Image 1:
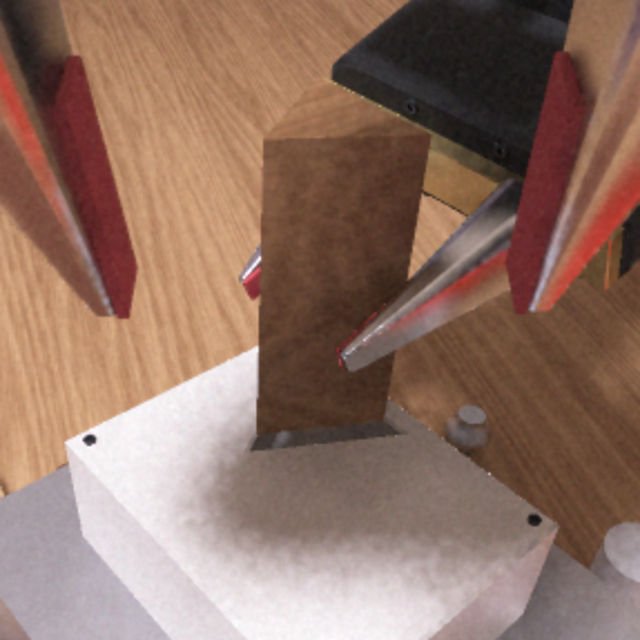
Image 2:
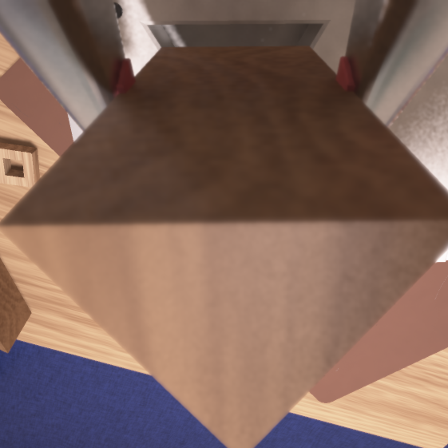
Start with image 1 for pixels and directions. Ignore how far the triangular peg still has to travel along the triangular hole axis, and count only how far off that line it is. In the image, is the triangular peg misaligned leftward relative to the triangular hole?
Yes
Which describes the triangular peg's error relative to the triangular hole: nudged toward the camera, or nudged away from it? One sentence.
It's nudged toward the camera.
